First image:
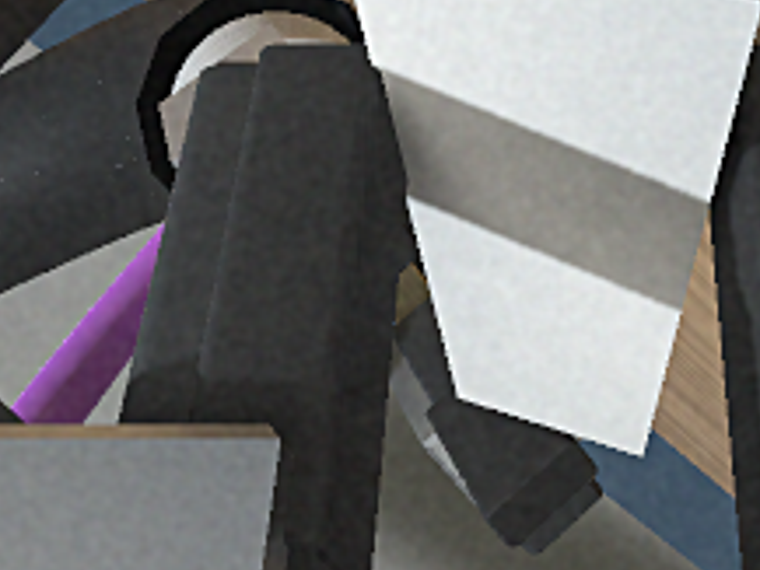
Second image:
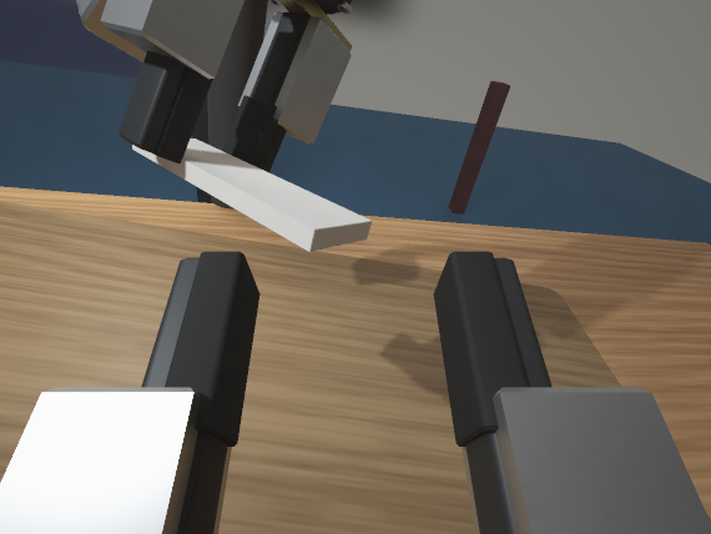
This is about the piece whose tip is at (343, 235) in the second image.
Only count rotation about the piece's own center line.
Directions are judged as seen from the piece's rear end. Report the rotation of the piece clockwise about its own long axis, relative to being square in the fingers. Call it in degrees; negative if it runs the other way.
17.5
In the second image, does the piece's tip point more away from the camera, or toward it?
Toward
